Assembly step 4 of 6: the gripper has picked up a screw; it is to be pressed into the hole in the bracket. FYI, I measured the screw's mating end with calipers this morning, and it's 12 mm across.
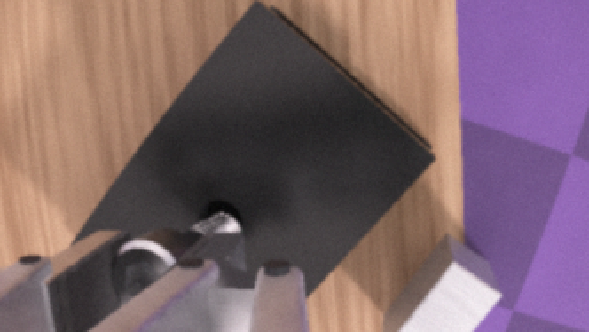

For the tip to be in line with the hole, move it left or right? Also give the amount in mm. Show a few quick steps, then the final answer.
Tip at (223, 234), hole at (220, 222)
Gap along the axis ≈ 6.3 mm
Pushed straight in, it lands at (229, 228)
Its miss has a component of 8.9 px right
Scale that way ≈ 3.51 px/mm
Offset = 8.9 / 3.51 = 2.5 mm
Answer: Left, 2.5 mm
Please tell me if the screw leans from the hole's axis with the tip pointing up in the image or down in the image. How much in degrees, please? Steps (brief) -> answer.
Tip at (223, 234)
30 mm back along its center line: (168, 269)
If it were straight, that would be at (188, 271)
The difference has a component of 0.6 px up in the image
At about 4.32 px/mm, that's 0.6 / 4.32 = 0.1 mm
Its tail end leans asin(0.1 / 30) = 0° that way
Answer: 0°
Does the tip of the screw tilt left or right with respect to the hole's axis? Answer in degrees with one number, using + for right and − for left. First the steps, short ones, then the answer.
Tip at (223, 234)
30 mm back along its center line: (168, 269)
If it were straight, that would be at (188, 271)
The difference has a component of 20.9 px left
At about 4.2 px/mm, that's 20.9 / 4.2 = 5.0 mm
Its tail end leans asin(5.0 / 30) = 10° that way, so its tip points right
Answer: 10
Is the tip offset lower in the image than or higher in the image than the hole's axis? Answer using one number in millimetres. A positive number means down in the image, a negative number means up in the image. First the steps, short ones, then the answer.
Tip at (223, 234), hole at (220, 222)
Gap along the axis ≈ 6.3 mm
Pushed straight in, it lands at (229, 228)
Its miss has a component of 6.6 px down in the image
Scale that way ≈ 3.58 px/mm
Offset = 6.6 / 3.58 = 1.8 mm
Answer: 1.8
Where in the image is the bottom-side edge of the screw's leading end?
(225, 255)
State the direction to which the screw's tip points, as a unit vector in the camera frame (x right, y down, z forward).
[0.18, -0.22, 0.96]
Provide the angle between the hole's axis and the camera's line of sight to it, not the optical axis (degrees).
21°
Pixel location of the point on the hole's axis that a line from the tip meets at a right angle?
(213, 227)
